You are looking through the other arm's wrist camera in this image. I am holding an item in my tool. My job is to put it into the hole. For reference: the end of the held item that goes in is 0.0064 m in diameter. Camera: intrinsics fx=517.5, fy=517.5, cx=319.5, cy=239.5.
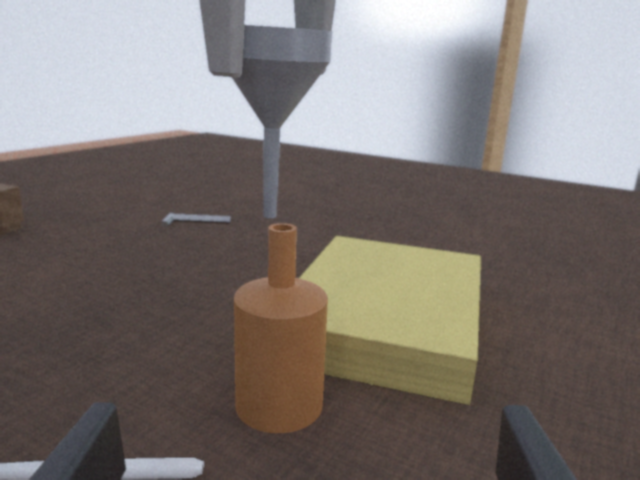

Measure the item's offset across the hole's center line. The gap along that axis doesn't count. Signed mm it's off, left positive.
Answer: 5 mm

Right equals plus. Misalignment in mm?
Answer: -5 mm

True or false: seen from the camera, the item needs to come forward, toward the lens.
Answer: False

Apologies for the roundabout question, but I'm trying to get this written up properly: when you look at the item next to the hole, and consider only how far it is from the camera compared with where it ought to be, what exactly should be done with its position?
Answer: Move it farther from the camera
